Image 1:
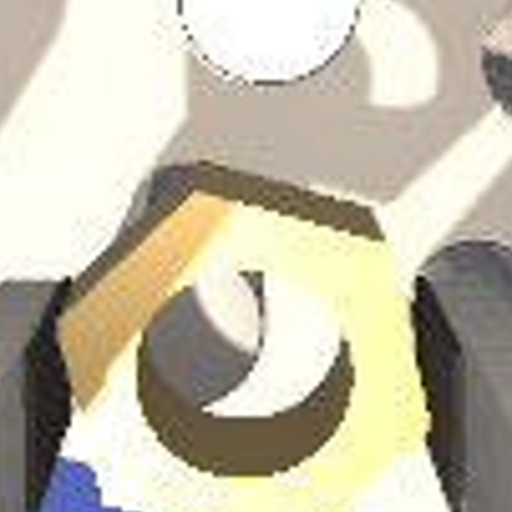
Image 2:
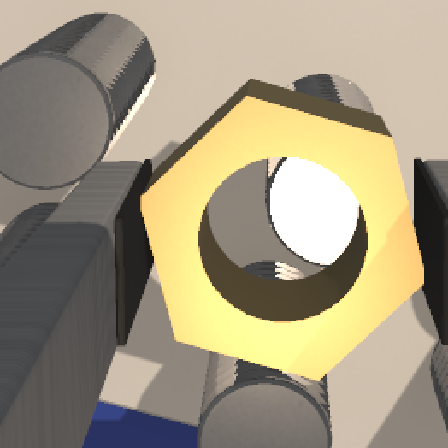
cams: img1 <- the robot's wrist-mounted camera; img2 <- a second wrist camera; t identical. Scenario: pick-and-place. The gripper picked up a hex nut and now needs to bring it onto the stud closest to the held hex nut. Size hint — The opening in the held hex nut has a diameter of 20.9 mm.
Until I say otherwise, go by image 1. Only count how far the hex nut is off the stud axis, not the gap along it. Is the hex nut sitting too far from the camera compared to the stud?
No

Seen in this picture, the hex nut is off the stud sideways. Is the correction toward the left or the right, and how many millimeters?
Toward the left, 7 mm

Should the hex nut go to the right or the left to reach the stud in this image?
The left

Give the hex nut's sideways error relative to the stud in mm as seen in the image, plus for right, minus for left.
+7 mm

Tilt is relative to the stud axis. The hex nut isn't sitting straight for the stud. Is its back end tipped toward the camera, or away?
Away

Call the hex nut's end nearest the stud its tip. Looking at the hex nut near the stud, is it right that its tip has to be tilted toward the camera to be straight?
No
